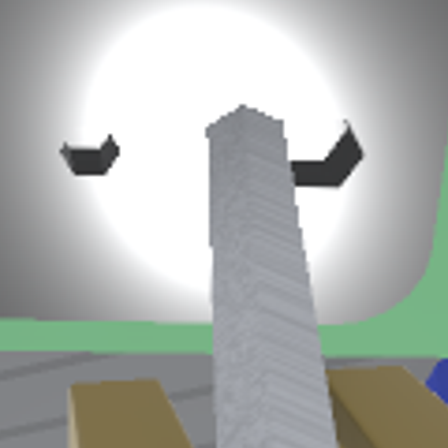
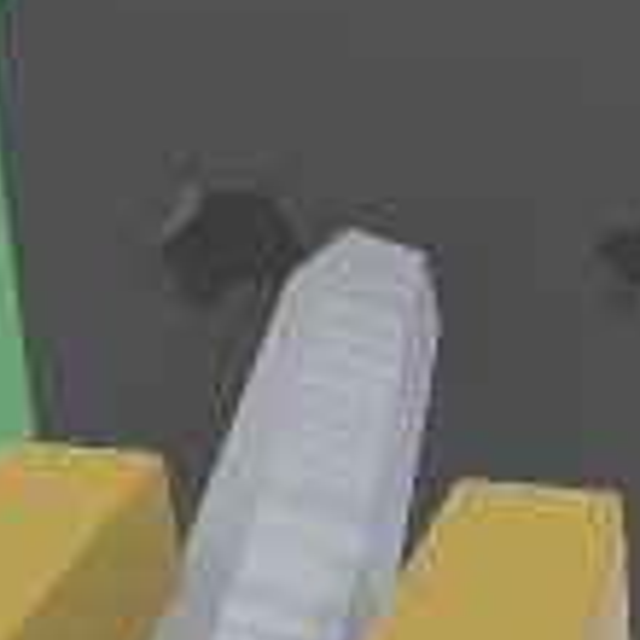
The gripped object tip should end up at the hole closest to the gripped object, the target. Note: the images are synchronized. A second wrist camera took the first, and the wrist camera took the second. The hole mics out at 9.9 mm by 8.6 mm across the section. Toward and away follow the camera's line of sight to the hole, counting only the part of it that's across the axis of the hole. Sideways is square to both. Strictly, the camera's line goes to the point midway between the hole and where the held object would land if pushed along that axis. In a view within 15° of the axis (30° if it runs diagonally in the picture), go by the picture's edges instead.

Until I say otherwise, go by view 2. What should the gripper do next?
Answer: Swing the gripped object's rear end 9.0° to the left, pivoting on its tip. Turn it 20.5° anticlockwise, as seen from its rear end. Move the gripped object 8 mm to the left and 3 mm toward the top of the picture. Then push it straight in.
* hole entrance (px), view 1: [320, 154]
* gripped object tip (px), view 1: [246, 143]
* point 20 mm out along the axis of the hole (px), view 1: [373, 250]
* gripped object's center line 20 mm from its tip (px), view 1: [255, 235]
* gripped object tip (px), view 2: [366, 299]
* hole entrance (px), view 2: [233, 255]
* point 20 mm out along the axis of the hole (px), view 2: [117, 368]
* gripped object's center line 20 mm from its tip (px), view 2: [332, 421]
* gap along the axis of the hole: 1 mm
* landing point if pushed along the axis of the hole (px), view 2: [371, 291]
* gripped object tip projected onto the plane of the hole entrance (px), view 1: [243, 136]
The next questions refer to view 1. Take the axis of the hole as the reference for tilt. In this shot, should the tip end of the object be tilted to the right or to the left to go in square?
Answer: It should be tilted to the left.
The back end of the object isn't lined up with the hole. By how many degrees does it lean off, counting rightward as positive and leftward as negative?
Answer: -7.9°
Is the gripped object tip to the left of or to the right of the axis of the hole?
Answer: left
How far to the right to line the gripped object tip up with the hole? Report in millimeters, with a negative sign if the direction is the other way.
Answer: 7
